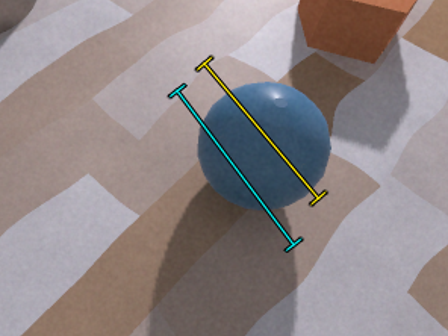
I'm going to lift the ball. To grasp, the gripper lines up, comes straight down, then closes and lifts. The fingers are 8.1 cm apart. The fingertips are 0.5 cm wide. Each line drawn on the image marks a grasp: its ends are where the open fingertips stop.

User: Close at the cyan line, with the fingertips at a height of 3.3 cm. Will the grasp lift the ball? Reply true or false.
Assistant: false
